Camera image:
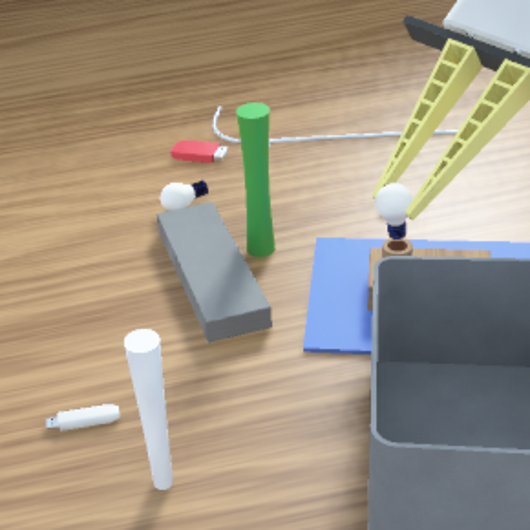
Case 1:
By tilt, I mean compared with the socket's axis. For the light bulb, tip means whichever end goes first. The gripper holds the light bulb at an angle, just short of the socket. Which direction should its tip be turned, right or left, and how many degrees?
Left, 6 degrees

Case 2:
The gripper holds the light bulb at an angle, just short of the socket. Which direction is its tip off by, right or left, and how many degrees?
Right, 6 degrees

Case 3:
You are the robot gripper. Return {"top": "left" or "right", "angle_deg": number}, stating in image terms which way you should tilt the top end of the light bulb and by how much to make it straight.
{"top": "right", "angle_deg": 6}

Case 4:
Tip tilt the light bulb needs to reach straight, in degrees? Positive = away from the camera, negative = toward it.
-8°
